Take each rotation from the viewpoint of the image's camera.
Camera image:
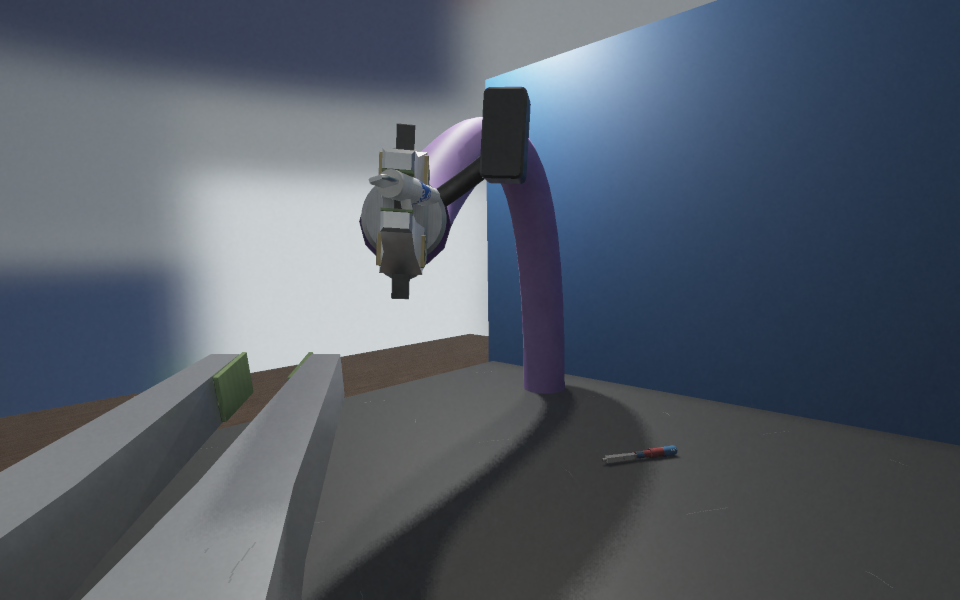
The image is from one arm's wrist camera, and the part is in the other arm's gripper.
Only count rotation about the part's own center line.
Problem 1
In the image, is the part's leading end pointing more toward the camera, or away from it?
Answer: Toward

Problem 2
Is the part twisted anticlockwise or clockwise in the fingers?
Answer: Anticlockwise
